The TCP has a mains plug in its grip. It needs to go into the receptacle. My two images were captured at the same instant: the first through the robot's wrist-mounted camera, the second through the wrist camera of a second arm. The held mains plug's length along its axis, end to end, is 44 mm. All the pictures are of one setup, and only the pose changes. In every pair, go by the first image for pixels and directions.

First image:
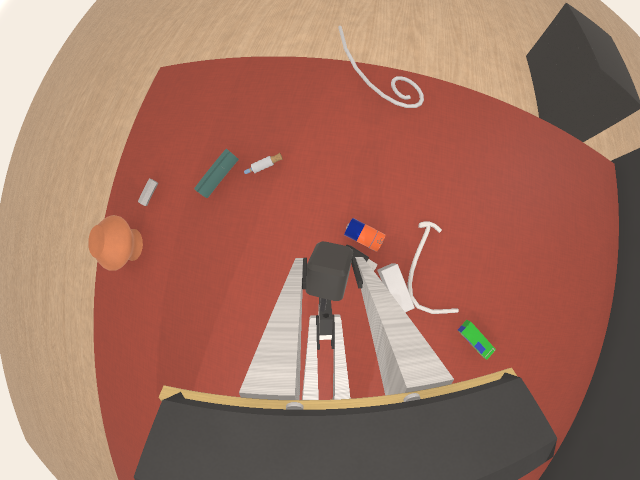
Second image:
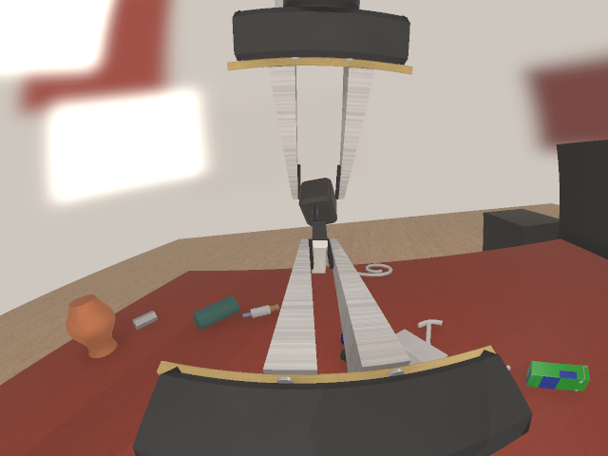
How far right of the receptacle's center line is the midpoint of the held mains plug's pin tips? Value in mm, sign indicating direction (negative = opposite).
-0.1

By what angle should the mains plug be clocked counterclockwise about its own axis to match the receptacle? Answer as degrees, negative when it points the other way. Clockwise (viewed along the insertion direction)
16

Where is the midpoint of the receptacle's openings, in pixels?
(325, 306)

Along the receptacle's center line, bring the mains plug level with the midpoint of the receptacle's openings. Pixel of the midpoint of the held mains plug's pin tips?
(325, 306)

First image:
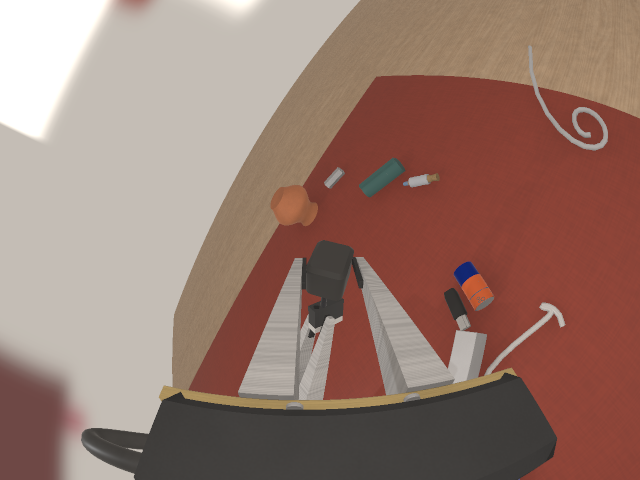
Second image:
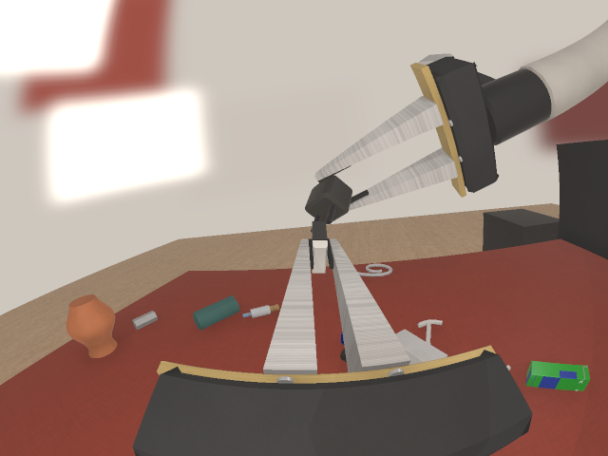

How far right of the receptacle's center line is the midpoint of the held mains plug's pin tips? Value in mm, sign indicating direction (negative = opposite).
0.4

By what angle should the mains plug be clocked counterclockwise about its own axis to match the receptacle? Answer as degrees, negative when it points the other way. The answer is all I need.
-38

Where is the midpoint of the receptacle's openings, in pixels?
(326, 302)

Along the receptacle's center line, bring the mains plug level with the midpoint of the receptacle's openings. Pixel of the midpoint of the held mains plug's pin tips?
(326, 304)
